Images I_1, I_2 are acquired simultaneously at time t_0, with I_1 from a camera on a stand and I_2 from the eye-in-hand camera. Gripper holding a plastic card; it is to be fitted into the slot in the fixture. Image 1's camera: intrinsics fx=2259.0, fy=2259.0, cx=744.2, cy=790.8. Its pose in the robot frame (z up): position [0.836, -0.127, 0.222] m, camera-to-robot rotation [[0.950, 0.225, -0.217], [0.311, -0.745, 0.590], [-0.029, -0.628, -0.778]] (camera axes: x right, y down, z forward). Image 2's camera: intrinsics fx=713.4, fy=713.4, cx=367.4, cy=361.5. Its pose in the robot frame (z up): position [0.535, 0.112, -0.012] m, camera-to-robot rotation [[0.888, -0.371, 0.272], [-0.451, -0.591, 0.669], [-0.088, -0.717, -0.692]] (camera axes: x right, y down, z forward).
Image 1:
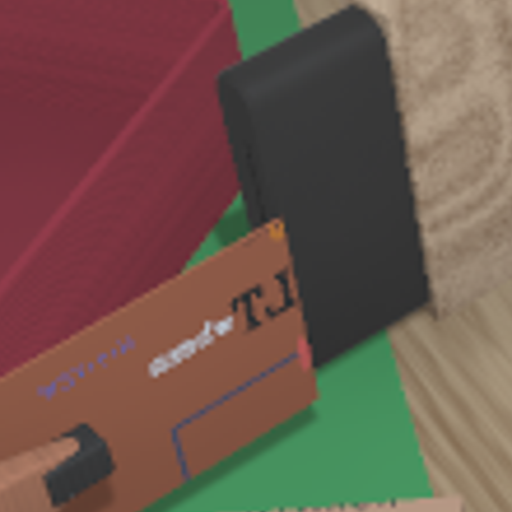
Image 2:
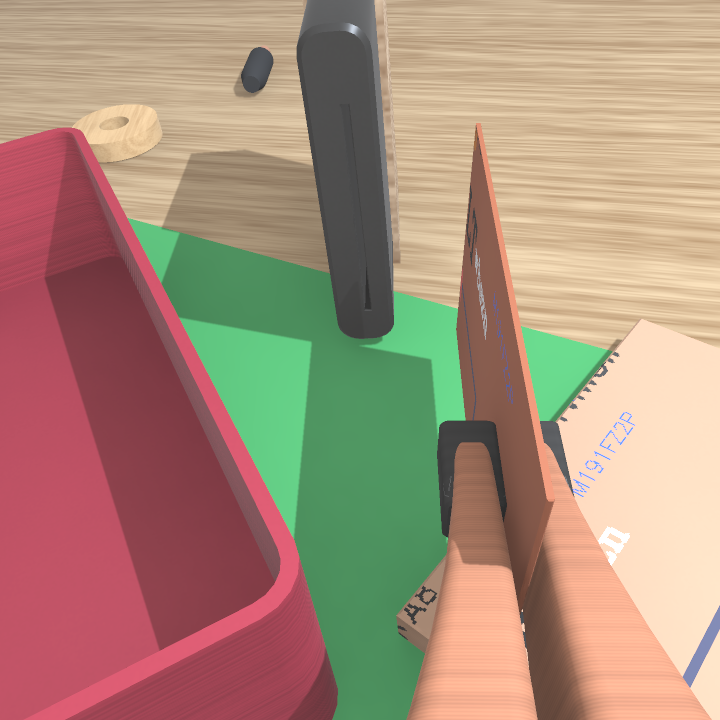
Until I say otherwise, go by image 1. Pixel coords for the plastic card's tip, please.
(300, 311)
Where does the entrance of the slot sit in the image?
(268, 243)
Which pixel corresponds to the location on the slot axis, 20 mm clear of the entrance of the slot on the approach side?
(198, 282)
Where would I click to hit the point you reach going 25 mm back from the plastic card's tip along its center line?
(210, 365)
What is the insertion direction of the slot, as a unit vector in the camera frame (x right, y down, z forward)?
[0.72, -0.55, 0.42]
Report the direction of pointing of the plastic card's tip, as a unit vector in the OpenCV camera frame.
[0.72, -0.57, 0.40]
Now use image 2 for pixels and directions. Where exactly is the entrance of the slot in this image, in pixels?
(357, 219)
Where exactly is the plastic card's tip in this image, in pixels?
(466, 238)
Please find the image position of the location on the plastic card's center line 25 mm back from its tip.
(477, 313)
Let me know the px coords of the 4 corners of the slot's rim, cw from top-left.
(341, 109), (348, 108), (370, 307), (364, 308)
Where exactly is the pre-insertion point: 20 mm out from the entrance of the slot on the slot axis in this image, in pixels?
(355, 271)
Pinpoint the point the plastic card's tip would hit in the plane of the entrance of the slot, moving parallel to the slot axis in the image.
(463, 215)
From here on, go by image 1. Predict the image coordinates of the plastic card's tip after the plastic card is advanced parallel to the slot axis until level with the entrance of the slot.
(333, 292)
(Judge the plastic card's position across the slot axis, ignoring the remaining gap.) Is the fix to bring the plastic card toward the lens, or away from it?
Away from the lens, 17.9 mm.
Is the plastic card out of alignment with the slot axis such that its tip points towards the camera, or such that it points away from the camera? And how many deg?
1° towards
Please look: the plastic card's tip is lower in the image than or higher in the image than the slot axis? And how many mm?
16.4 mm lower
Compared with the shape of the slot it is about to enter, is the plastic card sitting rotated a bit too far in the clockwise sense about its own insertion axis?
Yes
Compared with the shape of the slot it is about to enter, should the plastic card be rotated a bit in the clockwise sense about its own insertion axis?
No
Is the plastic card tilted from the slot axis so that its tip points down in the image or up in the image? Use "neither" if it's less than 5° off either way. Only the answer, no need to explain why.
neither
